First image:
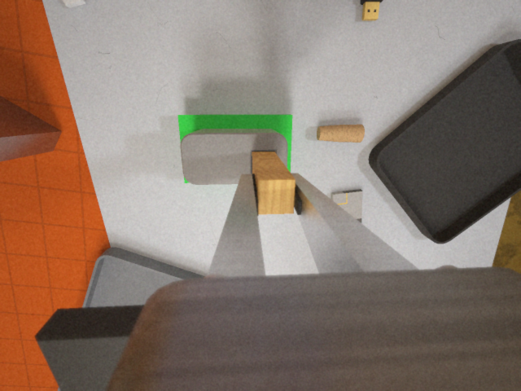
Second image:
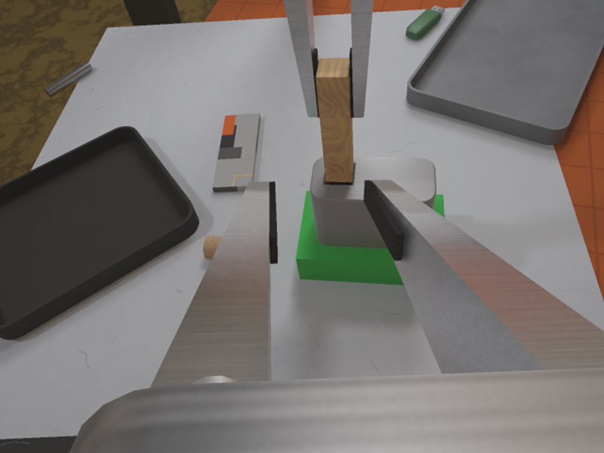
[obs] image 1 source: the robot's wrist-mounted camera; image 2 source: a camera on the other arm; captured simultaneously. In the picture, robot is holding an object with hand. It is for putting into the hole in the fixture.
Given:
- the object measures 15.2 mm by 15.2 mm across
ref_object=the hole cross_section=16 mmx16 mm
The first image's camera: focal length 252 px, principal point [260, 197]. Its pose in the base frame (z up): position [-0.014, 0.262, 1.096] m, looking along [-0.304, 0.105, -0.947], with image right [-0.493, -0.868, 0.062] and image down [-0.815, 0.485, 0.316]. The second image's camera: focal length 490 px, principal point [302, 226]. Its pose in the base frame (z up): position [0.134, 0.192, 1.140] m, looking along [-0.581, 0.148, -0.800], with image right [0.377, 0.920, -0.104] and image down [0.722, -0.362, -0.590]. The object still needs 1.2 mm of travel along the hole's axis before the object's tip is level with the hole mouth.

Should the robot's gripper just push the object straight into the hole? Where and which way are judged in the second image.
Yes. It's lined up and straight, so push it straight in.
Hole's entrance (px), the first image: [263, 163]
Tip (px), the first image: [263, 163]
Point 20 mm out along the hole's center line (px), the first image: [265, 169]
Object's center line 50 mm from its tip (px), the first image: [270, 182]
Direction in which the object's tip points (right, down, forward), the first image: [-0.06, -0.32, 0.94]
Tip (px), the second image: [339, 172]
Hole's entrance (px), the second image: [339, 173]
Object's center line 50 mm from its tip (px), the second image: [335, 105]
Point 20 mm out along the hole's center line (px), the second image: [338, 149]
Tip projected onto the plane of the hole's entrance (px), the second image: [339, 173]
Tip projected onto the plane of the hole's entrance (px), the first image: [263, 162]
